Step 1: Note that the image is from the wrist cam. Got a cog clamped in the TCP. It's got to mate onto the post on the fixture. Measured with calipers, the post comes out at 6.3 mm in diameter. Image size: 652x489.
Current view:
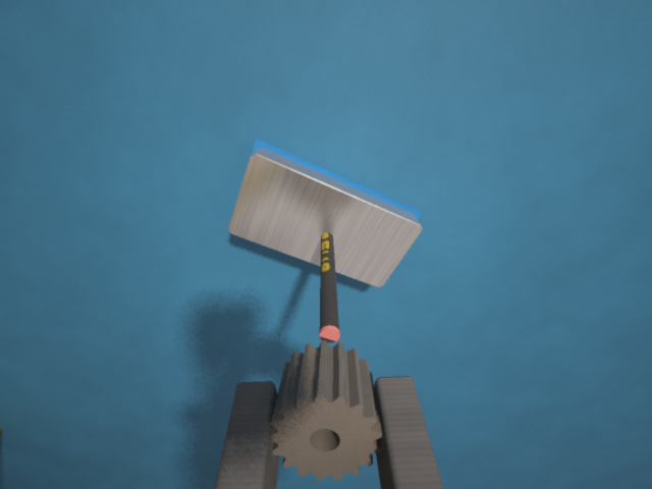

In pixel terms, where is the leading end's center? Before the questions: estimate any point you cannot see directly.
(327, 378)
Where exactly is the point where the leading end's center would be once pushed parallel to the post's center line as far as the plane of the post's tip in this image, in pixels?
(326, 342)
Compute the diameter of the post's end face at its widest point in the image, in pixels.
20 px
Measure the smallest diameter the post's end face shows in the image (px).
14 px
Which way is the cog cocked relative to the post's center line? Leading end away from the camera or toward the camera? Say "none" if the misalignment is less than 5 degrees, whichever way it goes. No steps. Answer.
Away
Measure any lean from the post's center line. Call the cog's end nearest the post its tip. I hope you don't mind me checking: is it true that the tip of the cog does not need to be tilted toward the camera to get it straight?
No
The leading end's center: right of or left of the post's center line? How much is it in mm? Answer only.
Left, 1 mm
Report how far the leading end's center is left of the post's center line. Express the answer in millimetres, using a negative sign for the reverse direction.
1
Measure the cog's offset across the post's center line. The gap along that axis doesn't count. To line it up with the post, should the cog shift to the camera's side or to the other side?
the camera's side
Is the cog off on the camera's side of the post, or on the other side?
the other side
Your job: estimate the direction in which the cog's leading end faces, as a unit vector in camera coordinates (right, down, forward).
[0.03, -0.29, 0.96]
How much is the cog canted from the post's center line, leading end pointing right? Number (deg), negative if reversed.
2
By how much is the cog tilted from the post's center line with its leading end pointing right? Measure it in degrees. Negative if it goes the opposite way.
2
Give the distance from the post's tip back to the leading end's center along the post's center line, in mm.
13 mm
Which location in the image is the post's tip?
(329, 336)
